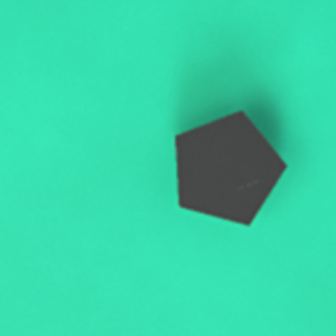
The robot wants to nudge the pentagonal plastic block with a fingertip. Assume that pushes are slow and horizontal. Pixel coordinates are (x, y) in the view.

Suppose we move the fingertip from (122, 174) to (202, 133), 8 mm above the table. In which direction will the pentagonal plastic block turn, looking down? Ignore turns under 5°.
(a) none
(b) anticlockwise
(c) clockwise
c
